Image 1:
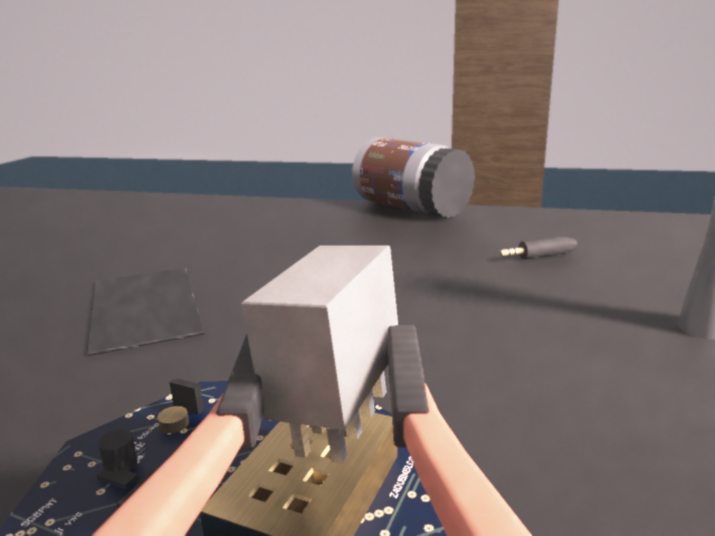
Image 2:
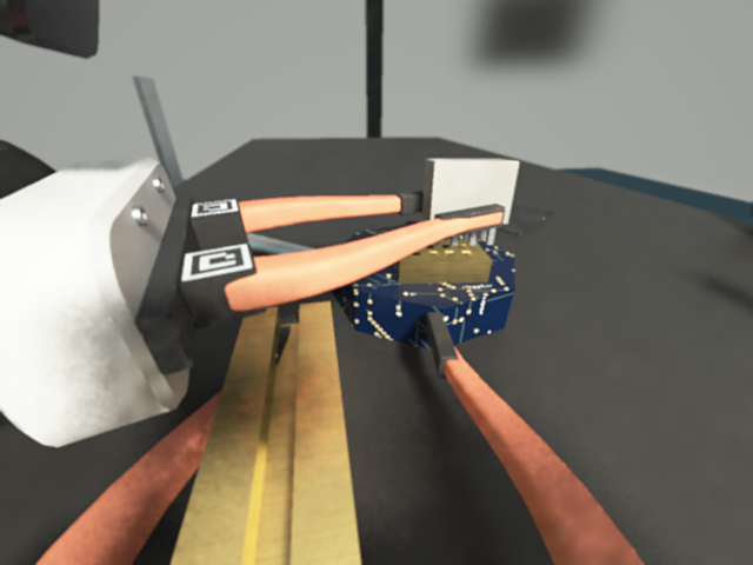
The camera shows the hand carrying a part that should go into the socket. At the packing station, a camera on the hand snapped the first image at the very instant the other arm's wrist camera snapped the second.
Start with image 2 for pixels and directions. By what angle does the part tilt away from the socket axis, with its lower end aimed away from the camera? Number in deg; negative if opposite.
-5
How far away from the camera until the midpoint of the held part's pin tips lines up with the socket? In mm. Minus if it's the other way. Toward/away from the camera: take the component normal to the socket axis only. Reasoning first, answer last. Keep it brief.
Image 2: lower end at [459, 241], socket at [440, 249]
Image 1: lower end at [344, 421], socket at [308, 459]
Let g be the gap along the axis, d the offset away from image 2's camera, and s the offset to the right in image 2
s ≈ 8.4 mm
In image 2 it looks 4.3 mm out along the axis: 0.92 g + 0.4 d - 0.01 s = 4.3
In image 1 it looks 8.3 mm across the axis (right is positive): -0.68 d + 0.74 s = 8.3
Solving: g = 6.1 mm, d = -3.1 mm
Answer: 3.1
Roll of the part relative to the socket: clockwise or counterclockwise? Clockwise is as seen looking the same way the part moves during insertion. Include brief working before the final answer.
Across its lower end, its midline runs from [431, 242] to [488, 241]
Matched to the socket, that would run from [430, 242] to [488, 241]
So it's rolled about 2° counterclockwise
Answer: counterclockwise
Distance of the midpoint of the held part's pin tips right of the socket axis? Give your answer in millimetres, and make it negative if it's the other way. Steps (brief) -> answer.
Lower end at [459, 241], socket at [440, 249]
Gap along the axis ≈ 6.1 mm
Pushed straight in, it lands at [457, 254]
Its miss has a component of 18.3 px right
Scale that way ≈ 2.17 px/mm
Offset = 18.3 / 2.17 = 8.4 mm
Answer: 8.4
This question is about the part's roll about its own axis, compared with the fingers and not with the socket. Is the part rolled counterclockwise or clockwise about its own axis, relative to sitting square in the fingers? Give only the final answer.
clockwise
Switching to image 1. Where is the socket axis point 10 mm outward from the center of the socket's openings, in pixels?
[305, 420]
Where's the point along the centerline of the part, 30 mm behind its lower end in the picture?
[325, 293]
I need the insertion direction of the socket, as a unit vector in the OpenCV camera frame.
[0.03, 0.93, 0.36]
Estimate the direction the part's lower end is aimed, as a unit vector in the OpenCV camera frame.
[0.12, 0.94, 0.32]
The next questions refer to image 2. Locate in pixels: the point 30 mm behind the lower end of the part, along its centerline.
[468, 172]
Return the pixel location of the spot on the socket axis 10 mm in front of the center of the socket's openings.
[442, 229]
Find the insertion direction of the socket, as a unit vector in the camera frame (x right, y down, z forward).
[-0.01, 0.87, 0.50]
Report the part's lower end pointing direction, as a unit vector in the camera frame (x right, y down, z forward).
[-0.01, 0.91, 0.42]
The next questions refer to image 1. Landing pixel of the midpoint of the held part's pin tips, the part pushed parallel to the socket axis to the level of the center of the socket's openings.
[345, 445]
